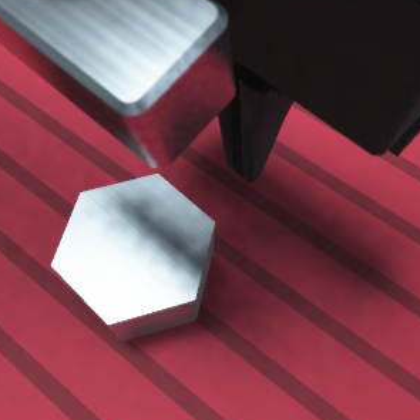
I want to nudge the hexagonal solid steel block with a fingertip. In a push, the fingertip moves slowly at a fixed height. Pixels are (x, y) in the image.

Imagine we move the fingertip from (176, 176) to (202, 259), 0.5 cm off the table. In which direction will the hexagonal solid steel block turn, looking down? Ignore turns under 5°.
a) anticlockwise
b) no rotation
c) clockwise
c
